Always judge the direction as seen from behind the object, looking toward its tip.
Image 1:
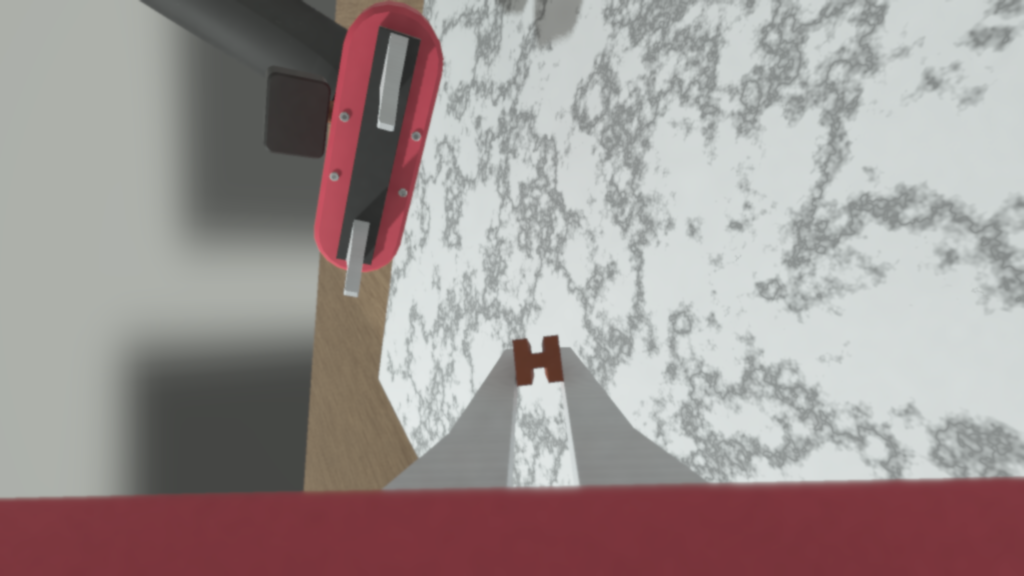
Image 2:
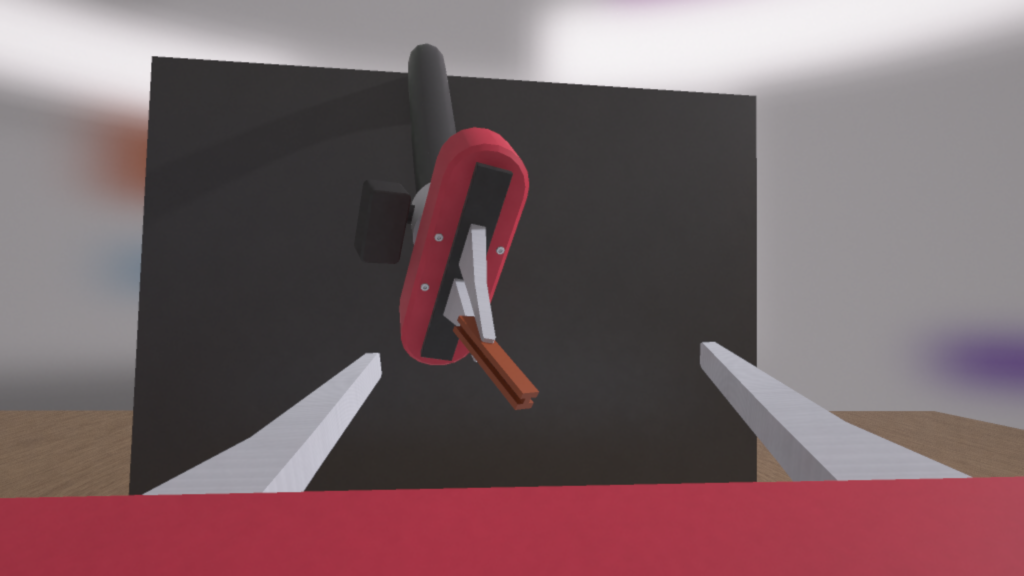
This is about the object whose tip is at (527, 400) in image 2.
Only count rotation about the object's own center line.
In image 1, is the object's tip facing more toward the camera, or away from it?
away

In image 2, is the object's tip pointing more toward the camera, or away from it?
toward
